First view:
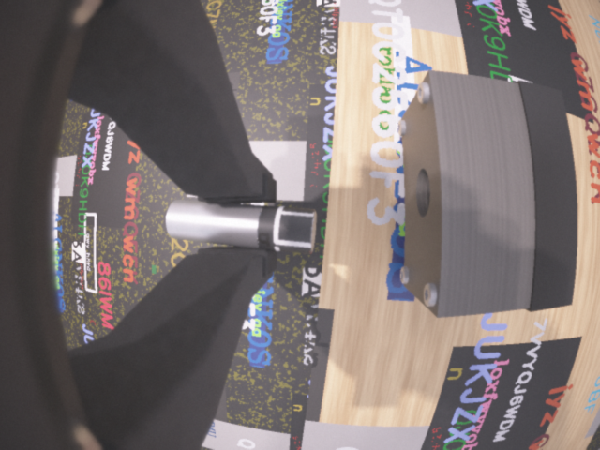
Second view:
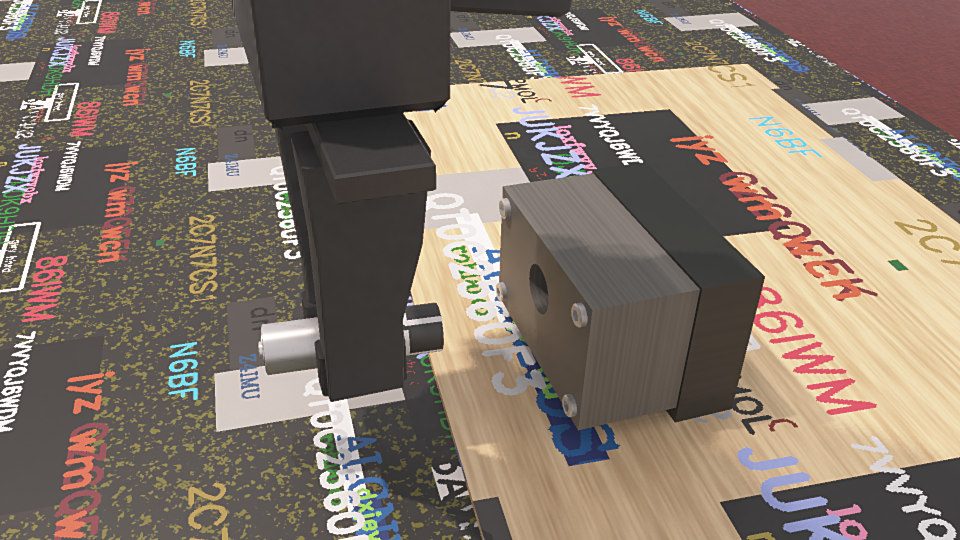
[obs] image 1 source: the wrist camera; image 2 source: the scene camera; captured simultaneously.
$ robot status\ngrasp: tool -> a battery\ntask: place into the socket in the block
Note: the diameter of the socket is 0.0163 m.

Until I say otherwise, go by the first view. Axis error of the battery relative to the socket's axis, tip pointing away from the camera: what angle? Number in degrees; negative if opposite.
-0.4
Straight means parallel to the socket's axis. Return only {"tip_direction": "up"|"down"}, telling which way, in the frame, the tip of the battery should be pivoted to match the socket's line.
{"tip_direction": "up"}
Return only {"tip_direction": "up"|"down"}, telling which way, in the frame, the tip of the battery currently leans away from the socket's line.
{"tip_direction": "down"}
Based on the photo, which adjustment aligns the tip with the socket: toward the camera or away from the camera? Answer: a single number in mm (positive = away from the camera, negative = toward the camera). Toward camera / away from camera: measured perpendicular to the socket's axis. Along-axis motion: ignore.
3.5
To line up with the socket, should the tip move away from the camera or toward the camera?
Away
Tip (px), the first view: (313, 231)
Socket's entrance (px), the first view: (422, 192)
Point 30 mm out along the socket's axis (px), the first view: (333, 192)
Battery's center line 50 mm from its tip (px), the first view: (176, 219)
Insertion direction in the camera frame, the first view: [0.99, 0.00, -0.13]
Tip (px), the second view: (439, 326)
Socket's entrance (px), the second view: (538, 289)
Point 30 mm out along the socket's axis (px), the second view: (447, 305)
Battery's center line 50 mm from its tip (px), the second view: (263, 349)
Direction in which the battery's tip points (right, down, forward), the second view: [0.97, -0.12, 0.21]
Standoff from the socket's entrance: 36.3 mm
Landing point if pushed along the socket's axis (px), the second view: (554, 304)
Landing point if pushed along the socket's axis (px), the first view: (425, 231)
